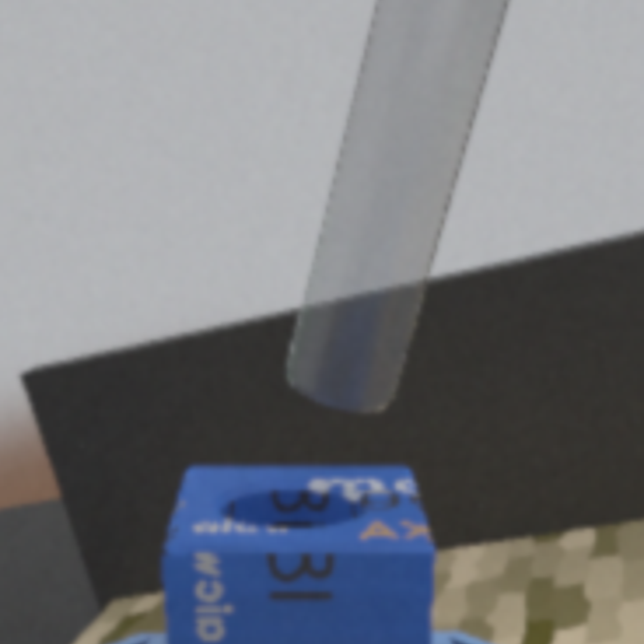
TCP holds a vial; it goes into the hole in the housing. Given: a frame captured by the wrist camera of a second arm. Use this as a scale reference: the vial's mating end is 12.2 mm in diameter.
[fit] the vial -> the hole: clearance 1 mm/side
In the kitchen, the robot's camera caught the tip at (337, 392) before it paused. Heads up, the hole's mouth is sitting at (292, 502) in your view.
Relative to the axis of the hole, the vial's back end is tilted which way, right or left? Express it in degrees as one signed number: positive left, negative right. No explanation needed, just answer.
-14
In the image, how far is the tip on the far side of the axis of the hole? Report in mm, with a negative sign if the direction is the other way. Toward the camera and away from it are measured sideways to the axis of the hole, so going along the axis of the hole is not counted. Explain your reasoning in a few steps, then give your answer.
Tip at (337, 392), hole at (292, 502)
Gap along the axis ≈ 6.8 mm
Pushed straight in, it lands at (337, 452)
Its miss has a component of 50.1 px away from the camera
Scale that way ≈ 2.7 px/mm
Offset = 50.1 / 2.7 = 18.6 mm
Answer: 18.6
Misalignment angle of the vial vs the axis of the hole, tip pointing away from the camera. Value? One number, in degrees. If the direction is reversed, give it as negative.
6
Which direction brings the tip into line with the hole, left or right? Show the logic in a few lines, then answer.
Tip at (337, 392), hole at (292, 502)
Gap along the axis ≈ 6.8 mm
Pushed straight in, it lands at (337, 452)
Its miss has a component of 44.4 px right
Scale that way ≈ 9.41 px/mm
Offset = 44.4 / 9.41 = 4.7 mm
Answer: left
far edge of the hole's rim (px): (293, 481)
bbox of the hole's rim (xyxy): [221, 481, 363, 525]
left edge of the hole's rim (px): (221, 502)
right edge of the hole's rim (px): (363, 502)
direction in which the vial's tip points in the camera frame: [-0.24, 0.84, 0.48]
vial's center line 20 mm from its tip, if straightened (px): (338, 201)
